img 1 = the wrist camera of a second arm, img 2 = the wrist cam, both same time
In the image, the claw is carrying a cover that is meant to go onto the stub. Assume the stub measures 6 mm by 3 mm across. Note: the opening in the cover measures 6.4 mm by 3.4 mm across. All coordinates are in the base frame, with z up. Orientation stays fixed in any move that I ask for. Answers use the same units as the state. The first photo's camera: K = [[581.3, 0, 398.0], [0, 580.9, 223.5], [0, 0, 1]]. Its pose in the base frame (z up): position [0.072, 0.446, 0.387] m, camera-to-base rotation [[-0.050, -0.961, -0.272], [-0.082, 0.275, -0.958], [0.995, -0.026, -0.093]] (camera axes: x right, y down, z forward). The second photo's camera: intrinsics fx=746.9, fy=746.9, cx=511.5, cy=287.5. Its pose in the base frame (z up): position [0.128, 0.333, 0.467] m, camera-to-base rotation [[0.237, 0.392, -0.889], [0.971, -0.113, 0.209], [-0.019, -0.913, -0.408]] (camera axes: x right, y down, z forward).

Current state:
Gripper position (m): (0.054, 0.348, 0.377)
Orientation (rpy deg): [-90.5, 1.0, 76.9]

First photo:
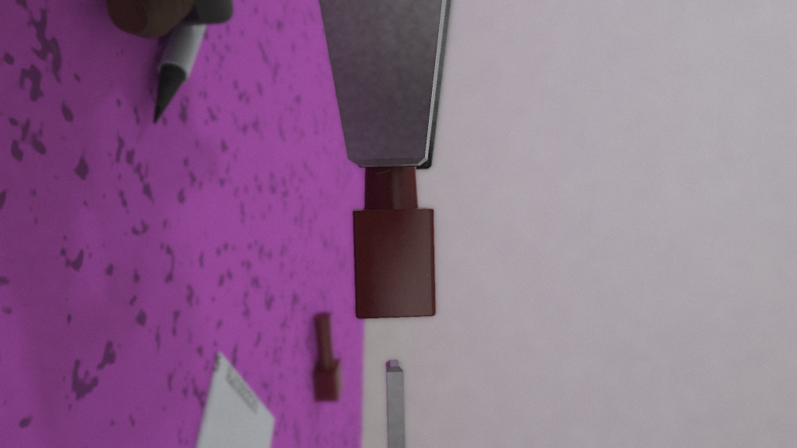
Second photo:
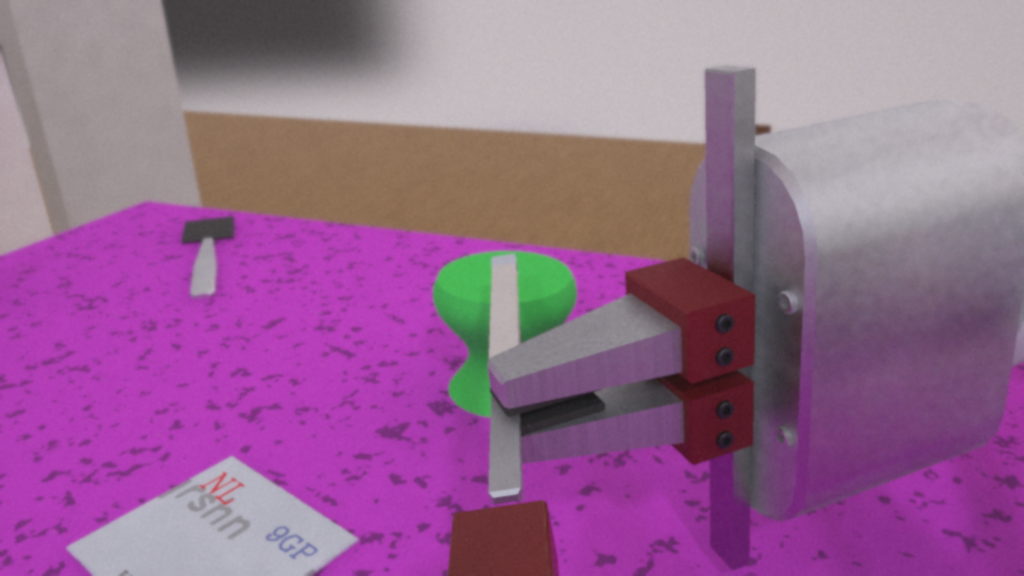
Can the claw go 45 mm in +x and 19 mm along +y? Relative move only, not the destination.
(0.045, 0.019, 0.000)

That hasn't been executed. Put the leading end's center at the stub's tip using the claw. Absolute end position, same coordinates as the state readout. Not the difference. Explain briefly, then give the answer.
Now at (0.054, 0.348, 0.377)
Move by (-0.009, 0.002, 0.000)
x: 0.054 - 0.009 = 0.045
y: 0.348 + 0.002 = 0.350
z: 0.377 + 0.000 = 0.377
Answer: (0.045, 0.350, 0.377)
